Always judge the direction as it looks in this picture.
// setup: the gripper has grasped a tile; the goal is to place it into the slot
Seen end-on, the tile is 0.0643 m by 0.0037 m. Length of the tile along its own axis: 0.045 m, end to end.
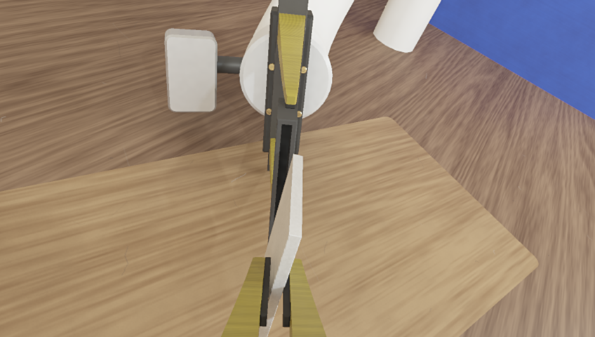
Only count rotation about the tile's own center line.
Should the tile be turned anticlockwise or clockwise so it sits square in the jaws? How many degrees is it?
Anticlockwise, 10°
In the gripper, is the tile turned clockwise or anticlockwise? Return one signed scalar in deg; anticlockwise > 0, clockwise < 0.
-10
